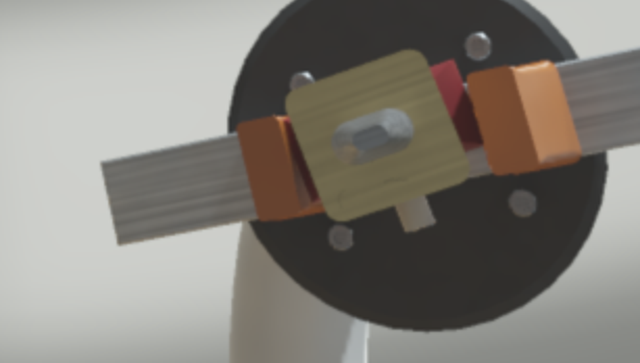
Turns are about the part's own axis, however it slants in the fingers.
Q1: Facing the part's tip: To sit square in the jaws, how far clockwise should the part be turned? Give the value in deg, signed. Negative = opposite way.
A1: +7
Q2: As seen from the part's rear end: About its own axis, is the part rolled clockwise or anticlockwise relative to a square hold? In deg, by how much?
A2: clockwise, 7°
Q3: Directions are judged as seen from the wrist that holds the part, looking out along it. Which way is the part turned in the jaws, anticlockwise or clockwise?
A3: clockwise
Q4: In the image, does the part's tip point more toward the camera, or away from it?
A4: toward
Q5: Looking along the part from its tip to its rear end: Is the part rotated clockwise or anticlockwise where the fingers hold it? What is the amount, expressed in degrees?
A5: anticlockwise, 7°
